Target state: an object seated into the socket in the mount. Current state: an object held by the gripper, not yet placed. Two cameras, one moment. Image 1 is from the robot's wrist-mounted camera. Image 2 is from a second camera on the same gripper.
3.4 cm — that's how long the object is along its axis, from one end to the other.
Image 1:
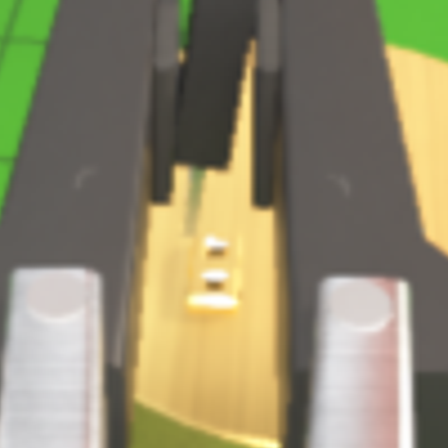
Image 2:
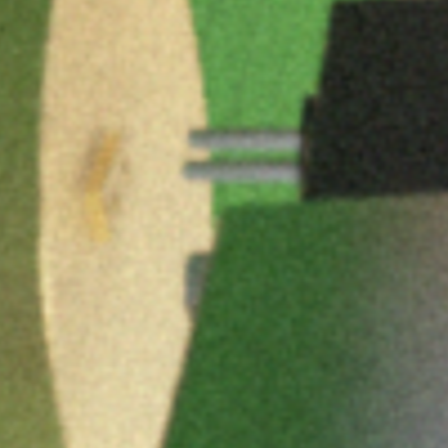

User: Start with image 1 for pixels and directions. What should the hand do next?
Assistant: Tilt the object's back end 6 degrees left and 3 degrees closer to the camera, pivoting on its leading end. Turn it 2 degrees clockwise, as seen from its back end. Shift the object 0.0030 m right. Then guide it straight in.
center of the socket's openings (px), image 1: (214, 265)
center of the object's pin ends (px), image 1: (189, 218)
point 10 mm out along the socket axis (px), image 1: (216, 198)
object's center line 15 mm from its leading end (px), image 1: (206, 107)
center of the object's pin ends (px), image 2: (185, 154)
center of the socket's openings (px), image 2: (121, 185)
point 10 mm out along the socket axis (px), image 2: (224, 180)
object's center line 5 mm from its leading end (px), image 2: (238, 154)
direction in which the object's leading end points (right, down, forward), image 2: [-1.00, 0.00, -0.05]
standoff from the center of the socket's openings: 0.0066 m
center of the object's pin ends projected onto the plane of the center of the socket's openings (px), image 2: (116, 158)
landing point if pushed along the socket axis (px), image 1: (188, 261)
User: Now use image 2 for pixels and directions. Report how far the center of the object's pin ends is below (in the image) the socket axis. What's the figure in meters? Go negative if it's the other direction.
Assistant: -0.0026
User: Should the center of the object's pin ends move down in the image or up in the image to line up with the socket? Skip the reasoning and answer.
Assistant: down
